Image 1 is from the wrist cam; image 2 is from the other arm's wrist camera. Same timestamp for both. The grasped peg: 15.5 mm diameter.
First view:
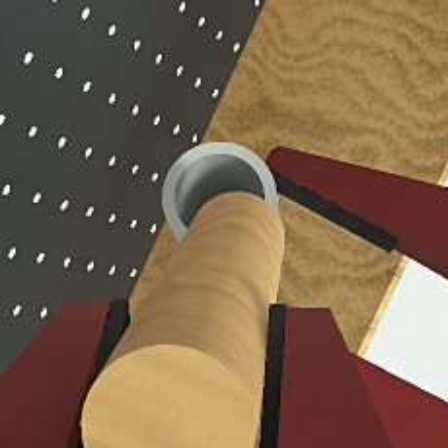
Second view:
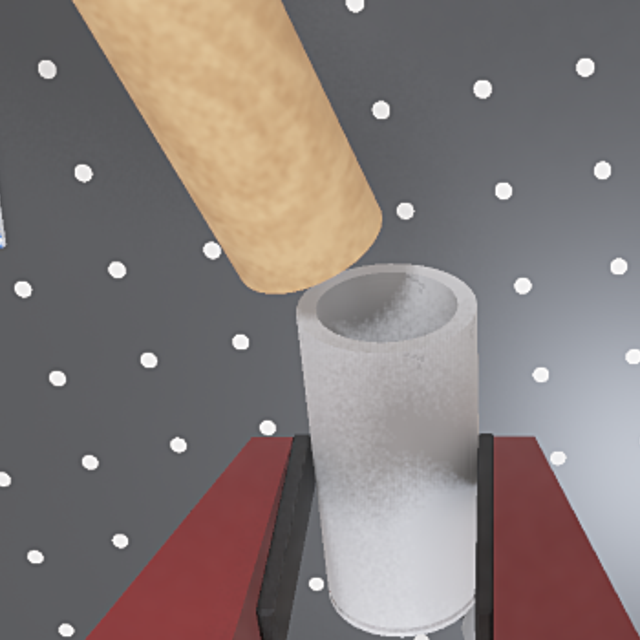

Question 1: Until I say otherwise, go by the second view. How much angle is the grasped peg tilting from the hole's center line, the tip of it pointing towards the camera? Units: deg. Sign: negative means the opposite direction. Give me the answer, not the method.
-7

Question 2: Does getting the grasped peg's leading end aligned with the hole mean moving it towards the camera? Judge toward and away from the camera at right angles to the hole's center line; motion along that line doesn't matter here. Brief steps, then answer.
The second view: tip at [309, 241], hole at [387, 305]
The first view: tip at [237, 238], hole at [219, 197]
Let g be the gap along the axis, d the offset away from the second view's camera, and s the offset to the right in the second view
s ≈ -7.5 mm
In the second view it looks 6.8 mm out along the axis: 0.87 g + 0.49 d + 0.02 s = 6.8
In the first view it looks 0.8 mm across the axis (right is positive): -0.79 d + 0.62 s = 0.8
Solving: g = 11.9 mm, d = -6.9 mm
So: no

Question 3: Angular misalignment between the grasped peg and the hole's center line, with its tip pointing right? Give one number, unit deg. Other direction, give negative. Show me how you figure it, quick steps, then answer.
Tip at [309, 241]
20 mm back along its center line: [214, 65]
If it were straight, that would be at [288, 39]
The difference has a component of 74.9 px left
At about 11.4 px/mm, that's 74.9 / 11.4 = 6.6 mm
Its rear end leans asin(6.6 / 20) = 19° that way, so its tip points right
So: +19
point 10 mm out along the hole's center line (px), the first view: [215, 184]
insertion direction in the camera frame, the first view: [-0.04, 0.12, 0.99]
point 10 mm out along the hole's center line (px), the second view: [381, 223]
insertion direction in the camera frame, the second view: [0.00, 0.81, 0.59]
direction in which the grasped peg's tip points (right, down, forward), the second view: [0.31, 0.67, 0.68]
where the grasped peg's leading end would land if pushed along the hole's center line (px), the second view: [320, 342]
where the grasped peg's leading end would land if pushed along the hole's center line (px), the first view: [241, 250]

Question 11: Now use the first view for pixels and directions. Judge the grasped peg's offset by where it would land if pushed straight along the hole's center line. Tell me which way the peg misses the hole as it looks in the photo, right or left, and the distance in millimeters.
Right, 3.9 millimeters

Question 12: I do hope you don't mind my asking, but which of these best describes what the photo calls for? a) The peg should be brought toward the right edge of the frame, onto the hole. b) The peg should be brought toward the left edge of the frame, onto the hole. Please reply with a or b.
b

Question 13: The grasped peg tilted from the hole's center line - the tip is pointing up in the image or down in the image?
up

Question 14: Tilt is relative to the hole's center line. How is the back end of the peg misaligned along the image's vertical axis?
Tilted down
